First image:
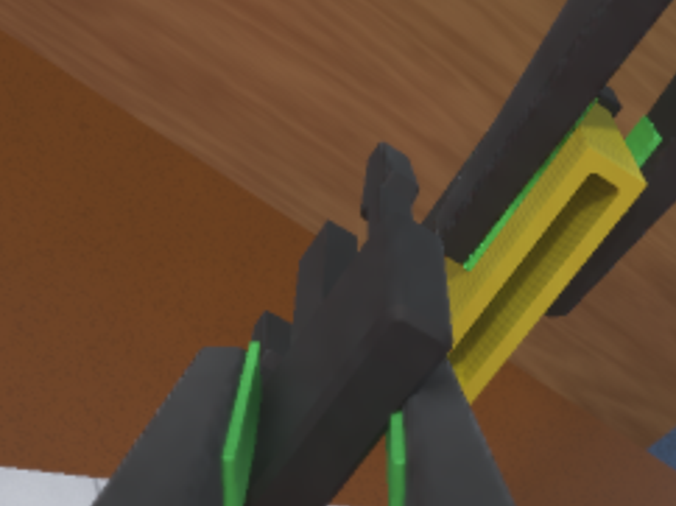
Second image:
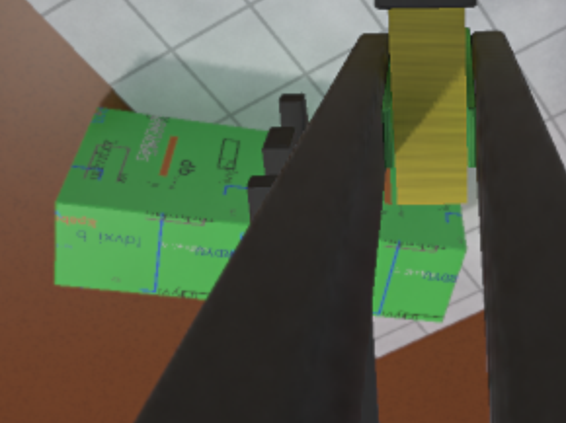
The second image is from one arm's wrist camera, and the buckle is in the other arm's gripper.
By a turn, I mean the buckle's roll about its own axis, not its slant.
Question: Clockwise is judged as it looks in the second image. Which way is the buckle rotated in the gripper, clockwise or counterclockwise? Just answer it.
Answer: Counterclockwise

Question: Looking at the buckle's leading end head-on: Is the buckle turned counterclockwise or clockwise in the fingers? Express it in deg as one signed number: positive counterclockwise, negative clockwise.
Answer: +32

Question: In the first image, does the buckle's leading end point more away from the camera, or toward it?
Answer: Away

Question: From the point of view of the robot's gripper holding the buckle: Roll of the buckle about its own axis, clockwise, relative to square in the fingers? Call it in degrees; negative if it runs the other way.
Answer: +32
